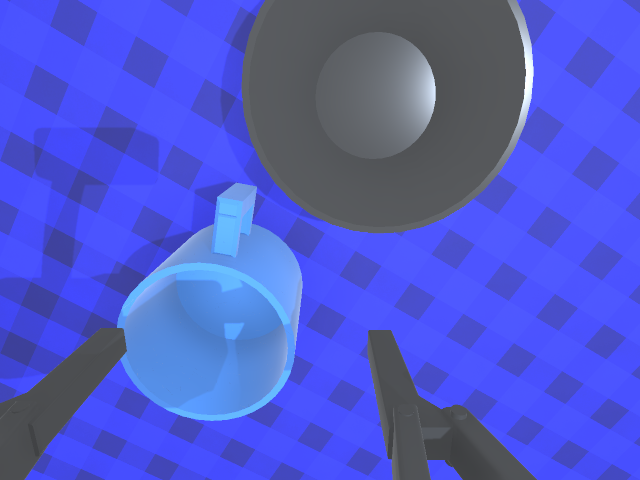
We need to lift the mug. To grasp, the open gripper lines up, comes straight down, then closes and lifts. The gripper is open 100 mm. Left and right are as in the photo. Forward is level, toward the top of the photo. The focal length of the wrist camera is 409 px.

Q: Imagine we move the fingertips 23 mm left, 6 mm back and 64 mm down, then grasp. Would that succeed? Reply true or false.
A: true

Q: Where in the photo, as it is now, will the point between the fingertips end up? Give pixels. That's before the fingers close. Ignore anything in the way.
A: (226, 291)
